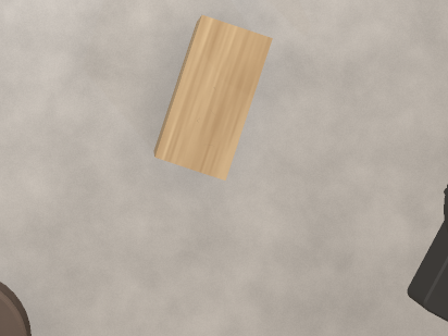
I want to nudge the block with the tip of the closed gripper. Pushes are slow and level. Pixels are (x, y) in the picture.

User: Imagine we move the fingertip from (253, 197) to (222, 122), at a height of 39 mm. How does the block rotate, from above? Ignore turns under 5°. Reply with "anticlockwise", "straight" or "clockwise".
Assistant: clockwise
